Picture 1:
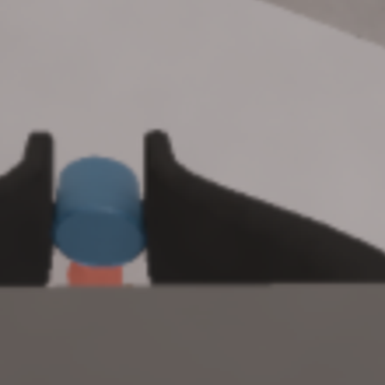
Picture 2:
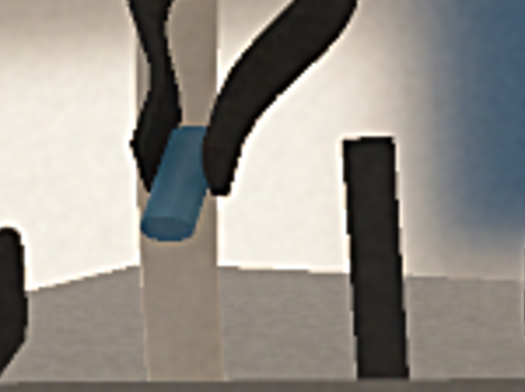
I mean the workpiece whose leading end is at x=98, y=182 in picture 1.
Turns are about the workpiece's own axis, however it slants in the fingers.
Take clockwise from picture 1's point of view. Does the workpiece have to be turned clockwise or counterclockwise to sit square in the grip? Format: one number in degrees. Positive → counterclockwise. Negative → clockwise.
7.9

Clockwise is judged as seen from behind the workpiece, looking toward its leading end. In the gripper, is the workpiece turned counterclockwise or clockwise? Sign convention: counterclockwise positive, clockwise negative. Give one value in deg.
-7.9

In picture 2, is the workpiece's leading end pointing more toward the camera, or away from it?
toward

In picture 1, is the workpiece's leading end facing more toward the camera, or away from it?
away

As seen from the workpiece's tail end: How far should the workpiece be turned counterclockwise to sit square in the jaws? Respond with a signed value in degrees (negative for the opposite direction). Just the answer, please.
7.9
